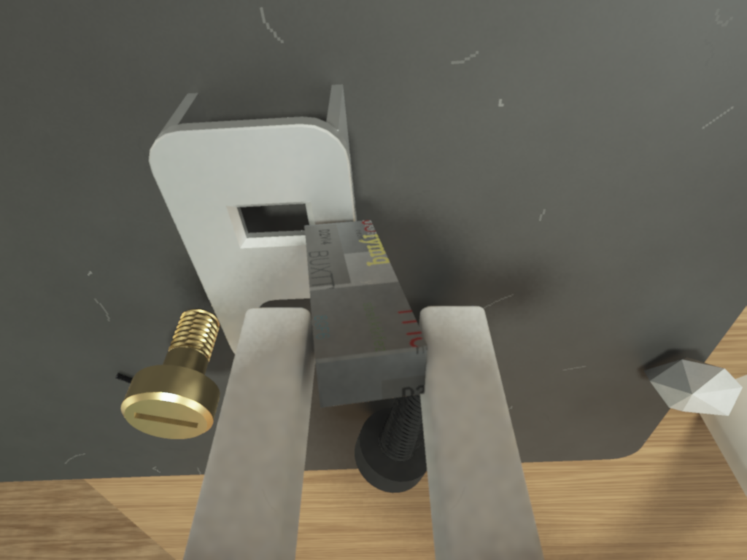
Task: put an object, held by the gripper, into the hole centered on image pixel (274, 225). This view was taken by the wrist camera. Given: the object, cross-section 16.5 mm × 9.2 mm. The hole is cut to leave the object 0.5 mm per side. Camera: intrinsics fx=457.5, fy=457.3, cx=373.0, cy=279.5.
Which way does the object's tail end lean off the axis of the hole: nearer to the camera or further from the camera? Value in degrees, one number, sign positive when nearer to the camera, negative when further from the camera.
18
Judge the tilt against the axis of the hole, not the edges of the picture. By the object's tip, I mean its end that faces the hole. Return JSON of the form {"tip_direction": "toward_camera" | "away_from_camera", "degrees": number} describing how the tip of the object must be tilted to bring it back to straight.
{"tip_direction": "toward_camera", "degrees": 18}
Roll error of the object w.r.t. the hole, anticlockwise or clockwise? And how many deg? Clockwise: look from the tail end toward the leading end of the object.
3 deg clockwise
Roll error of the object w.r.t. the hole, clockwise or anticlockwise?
clockwise
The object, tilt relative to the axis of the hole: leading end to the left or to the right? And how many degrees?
5 deg left
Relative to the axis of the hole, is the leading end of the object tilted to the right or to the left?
left
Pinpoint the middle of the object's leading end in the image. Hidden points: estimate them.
x=338, y=239
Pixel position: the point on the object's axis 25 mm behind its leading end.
x=350, y=284
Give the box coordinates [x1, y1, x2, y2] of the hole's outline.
[235, 207, 310, 242]
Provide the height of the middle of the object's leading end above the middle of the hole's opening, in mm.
3.6
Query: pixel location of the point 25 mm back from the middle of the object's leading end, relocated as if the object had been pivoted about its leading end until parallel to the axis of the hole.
x=333, y=312
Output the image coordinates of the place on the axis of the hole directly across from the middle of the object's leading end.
x=271, y=234
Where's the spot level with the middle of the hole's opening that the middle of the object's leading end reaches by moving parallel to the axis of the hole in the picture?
x=339, y=230
